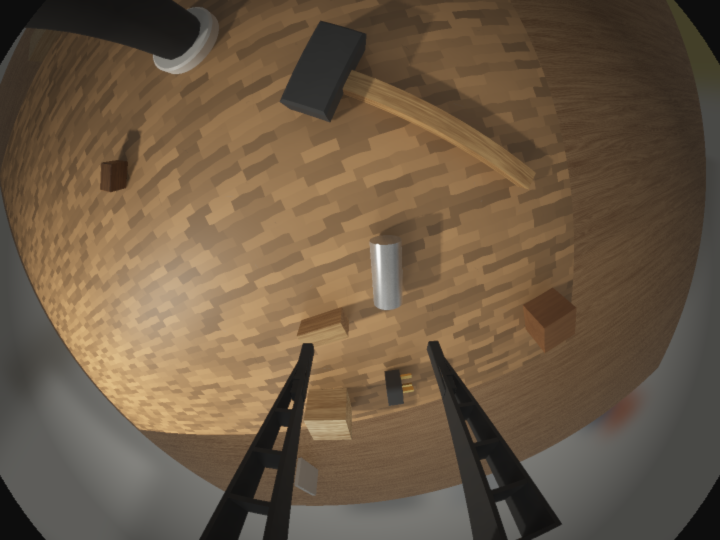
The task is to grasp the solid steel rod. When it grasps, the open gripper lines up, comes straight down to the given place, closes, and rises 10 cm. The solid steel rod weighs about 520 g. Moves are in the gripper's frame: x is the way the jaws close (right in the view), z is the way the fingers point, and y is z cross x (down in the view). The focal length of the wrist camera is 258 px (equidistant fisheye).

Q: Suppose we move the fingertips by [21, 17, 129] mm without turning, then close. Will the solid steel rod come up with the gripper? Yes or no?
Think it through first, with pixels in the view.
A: Open fingertips: [352, 277] and [416, 277]
Their height above the table: 28 mm
Way in: clear.
The fingers overlap it by 6 mm from their tips.
They meet a corner or a slope.
That's too steep for friction to hold.
Answer: No

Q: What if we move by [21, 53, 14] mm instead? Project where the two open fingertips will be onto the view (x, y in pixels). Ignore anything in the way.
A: [351, 386] and [438, 381]

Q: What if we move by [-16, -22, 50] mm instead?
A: [299, 278] and [393, 277]

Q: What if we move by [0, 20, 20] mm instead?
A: [320, 351] and [417, 349]

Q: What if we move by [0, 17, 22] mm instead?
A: [320, 344] and [416, 342]

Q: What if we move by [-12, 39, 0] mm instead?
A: [303, 388] and [401, 388]

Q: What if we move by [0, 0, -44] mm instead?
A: [302, 407] and [445, 403]

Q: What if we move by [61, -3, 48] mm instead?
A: [404, 301] and [485, 297]

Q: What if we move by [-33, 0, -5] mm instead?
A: [260, 350] and [373, 353]
